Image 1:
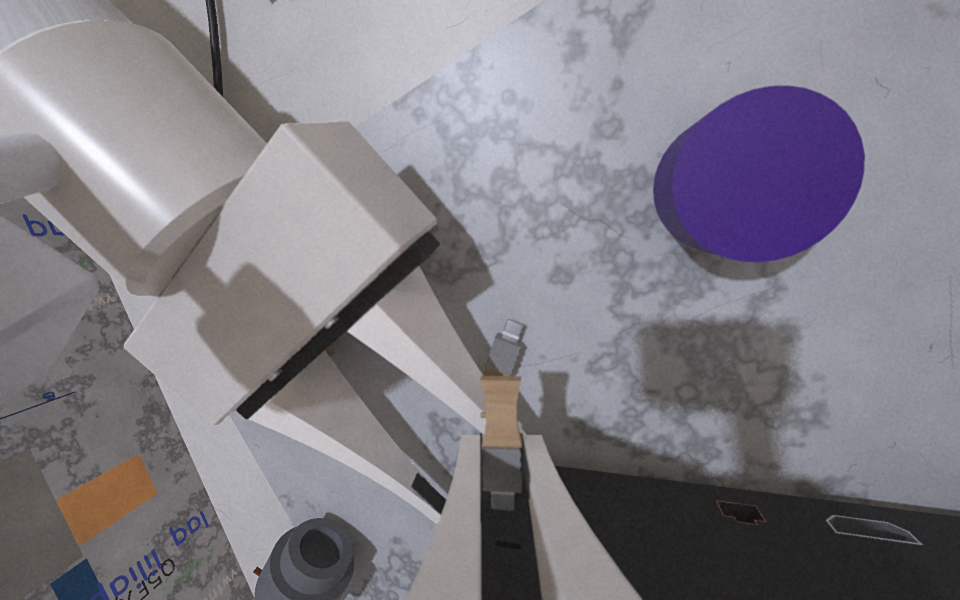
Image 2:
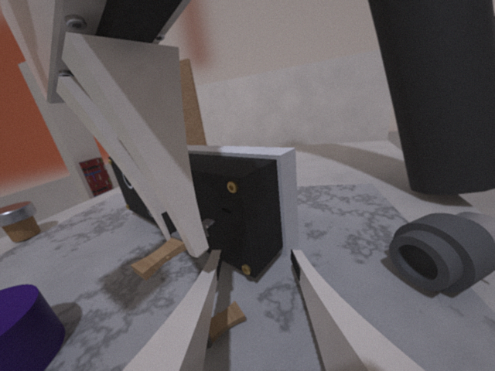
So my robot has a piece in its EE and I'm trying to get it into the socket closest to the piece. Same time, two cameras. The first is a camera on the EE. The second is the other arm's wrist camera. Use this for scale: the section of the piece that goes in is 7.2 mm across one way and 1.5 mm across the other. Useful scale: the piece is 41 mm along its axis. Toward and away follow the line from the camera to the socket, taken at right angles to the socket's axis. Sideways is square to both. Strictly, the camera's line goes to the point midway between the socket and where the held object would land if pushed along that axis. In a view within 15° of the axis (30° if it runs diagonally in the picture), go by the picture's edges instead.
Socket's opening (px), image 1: (507, 544)
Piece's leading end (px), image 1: (503, 508)
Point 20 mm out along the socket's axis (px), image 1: (508, 487)
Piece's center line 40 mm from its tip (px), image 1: (500, 381)
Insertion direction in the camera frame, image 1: [0.00, 0.98, 0.21]
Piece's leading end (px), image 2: (210, 220)
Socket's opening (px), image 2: (226, 210)
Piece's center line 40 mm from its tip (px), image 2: (140, 271)
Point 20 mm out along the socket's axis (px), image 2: (200, 227)
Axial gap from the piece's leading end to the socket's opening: 13.5 mm
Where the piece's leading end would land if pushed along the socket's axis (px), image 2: (227, 209)
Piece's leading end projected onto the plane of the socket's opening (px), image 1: (502, 547)

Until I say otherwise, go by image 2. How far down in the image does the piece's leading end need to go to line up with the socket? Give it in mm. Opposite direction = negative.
0.2

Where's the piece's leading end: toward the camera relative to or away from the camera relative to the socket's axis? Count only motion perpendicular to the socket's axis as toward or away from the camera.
Toward

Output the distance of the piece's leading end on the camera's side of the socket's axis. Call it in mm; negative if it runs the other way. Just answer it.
1.8

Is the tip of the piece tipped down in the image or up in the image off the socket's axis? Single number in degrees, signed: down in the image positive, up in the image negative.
-3.0

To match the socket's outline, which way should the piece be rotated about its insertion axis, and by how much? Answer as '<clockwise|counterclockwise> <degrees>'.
clockwise 5.4
